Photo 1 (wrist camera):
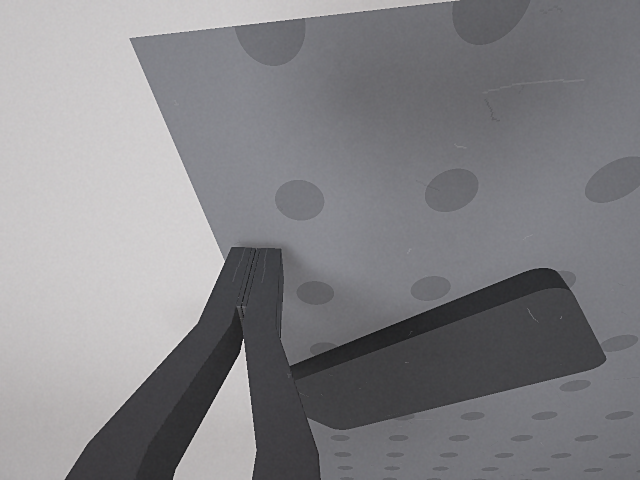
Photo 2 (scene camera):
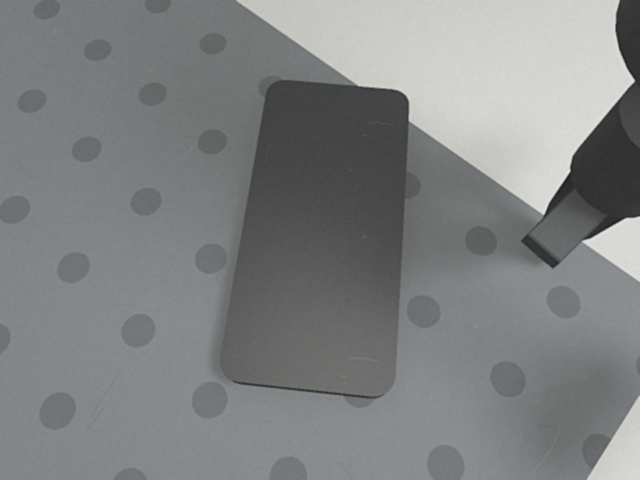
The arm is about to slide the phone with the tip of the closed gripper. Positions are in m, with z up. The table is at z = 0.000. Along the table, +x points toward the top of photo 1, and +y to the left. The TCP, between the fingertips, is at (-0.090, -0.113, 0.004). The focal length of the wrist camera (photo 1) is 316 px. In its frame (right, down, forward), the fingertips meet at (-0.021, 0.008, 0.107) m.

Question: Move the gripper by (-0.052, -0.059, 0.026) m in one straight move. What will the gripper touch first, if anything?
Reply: Nothing

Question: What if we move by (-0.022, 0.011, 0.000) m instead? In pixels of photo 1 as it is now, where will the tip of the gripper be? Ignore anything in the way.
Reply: (237, 302)
